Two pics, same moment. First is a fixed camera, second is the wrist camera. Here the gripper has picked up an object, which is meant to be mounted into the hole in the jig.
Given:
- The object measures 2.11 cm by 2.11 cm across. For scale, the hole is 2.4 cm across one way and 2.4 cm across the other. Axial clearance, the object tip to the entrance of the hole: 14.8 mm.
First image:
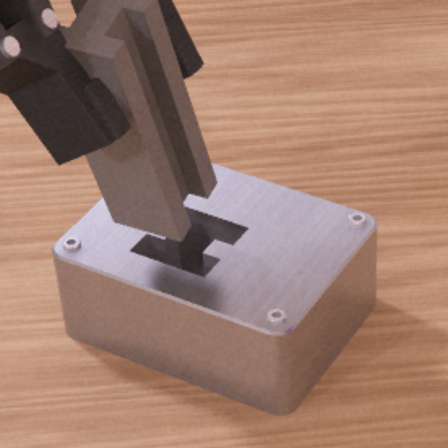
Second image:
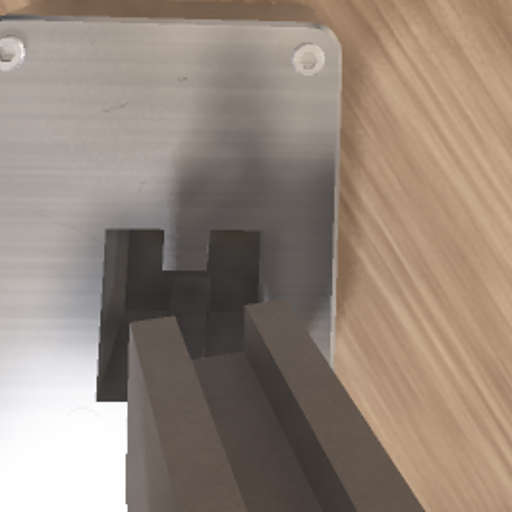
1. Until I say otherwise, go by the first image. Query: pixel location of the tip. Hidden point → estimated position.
[165, 202]
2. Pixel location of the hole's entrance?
[189, 239]
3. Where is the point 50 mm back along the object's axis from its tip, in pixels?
[116, 71]
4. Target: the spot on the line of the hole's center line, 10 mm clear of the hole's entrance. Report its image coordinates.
[187, 210]
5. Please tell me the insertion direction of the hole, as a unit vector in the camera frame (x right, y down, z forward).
[0.01, 0.70, 0.72]
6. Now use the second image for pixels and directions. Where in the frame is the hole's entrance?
[182, 314]
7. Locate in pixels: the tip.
[208, 394]
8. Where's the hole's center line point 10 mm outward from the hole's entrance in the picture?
[176, 348]
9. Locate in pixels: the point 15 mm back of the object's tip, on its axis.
[236, 468]
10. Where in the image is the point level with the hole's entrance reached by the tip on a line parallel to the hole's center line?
[213, 339]
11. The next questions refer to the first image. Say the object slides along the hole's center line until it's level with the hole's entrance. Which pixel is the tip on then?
[170, 245]
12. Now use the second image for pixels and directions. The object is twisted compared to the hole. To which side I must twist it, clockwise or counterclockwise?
Clockwise
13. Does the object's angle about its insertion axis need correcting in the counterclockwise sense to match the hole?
No.
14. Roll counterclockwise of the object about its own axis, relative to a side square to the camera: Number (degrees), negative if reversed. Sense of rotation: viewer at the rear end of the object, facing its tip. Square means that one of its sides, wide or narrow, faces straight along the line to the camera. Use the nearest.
-22
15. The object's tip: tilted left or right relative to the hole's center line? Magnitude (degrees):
Left, 15°
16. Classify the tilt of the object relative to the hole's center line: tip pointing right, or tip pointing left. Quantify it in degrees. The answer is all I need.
Left, 15°
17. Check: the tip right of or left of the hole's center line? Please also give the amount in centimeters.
Right, 0.5 cm
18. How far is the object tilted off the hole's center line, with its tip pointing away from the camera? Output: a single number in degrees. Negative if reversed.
0
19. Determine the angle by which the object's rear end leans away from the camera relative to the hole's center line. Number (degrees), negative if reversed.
0
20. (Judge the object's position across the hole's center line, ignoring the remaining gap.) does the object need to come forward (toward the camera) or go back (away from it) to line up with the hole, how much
forward, 3 mm
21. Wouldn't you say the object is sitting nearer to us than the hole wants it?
No
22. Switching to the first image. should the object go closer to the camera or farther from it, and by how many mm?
farther from the camera, 2 mm
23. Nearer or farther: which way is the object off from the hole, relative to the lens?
Nearer
